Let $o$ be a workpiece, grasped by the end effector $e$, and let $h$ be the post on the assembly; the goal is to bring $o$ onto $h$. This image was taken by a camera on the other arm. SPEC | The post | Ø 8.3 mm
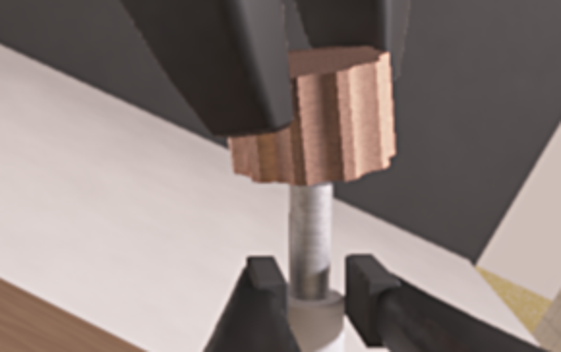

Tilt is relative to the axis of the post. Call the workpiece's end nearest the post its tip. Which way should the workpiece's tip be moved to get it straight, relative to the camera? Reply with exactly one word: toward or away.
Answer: toward
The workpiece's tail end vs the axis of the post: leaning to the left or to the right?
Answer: Left
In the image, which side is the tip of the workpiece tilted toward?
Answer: Right
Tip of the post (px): (310, 183)
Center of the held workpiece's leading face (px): (311, 159)
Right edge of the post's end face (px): (331, 183)
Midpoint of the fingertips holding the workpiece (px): (313, 110)
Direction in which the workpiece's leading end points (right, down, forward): [0.13, 0.95, 0.27]
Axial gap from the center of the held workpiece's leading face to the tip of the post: 4.7 mm
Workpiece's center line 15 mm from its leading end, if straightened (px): (312, 82)
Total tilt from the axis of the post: 9°
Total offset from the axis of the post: 0.1 mm
